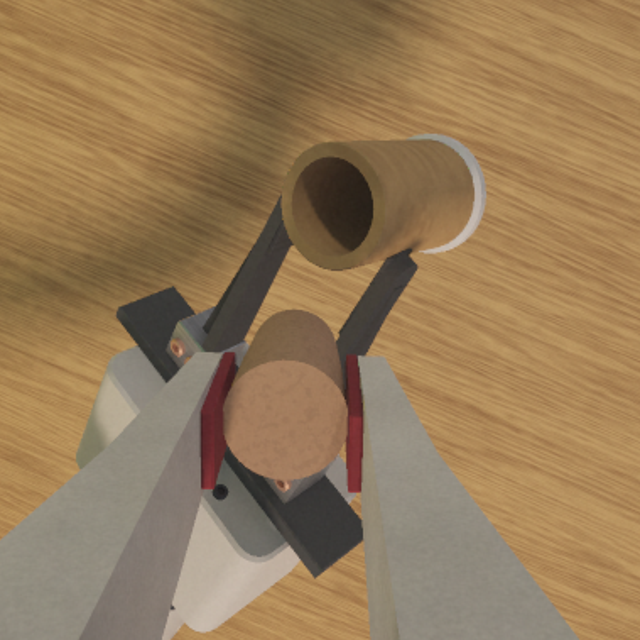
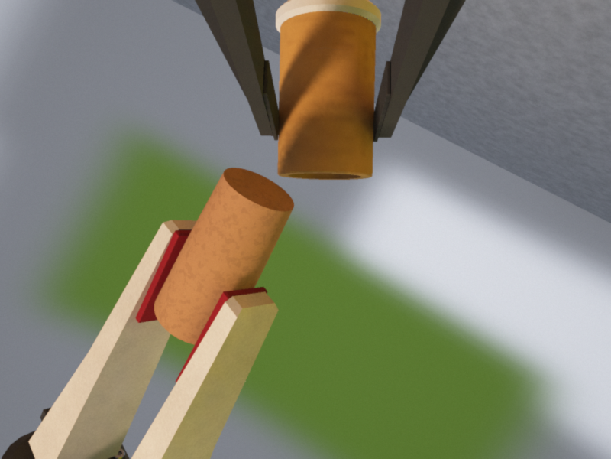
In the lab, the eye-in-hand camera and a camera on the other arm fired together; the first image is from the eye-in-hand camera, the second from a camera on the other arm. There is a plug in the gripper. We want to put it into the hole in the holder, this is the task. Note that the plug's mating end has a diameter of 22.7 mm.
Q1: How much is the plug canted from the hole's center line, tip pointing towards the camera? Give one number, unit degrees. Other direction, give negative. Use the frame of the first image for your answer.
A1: -33

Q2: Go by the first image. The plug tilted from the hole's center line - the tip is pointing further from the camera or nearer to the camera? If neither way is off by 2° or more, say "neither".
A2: further

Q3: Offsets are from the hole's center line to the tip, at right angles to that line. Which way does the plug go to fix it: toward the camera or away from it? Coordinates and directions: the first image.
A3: Toward the camera, 16 mm.

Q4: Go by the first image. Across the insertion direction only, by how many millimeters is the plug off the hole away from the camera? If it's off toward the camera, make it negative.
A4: +16 mm

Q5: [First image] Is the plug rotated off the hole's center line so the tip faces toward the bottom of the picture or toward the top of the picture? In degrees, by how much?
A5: 12° up

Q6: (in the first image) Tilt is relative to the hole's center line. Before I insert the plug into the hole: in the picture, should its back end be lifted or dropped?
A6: Lifted
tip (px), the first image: (294, 349)
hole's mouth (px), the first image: (331, 207)
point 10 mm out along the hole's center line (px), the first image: (306, 210)
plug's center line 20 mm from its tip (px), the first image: (291, 377)
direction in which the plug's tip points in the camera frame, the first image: [0.00, -0.21, 0.98]
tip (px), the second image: (259, 188)
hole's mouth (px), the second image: (324, 176)
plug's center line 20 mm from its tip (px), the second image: (228, 248)
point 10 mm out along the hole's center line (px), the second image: (324, 207)
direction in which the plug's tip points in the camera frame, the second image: [0.47, -0.80, -0.38]
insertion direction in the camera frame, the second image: [0.02, -1.00, -0.03]
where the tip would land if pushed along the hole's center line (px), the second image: (260, 165)
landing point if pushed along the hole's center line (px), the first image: (309, 344)
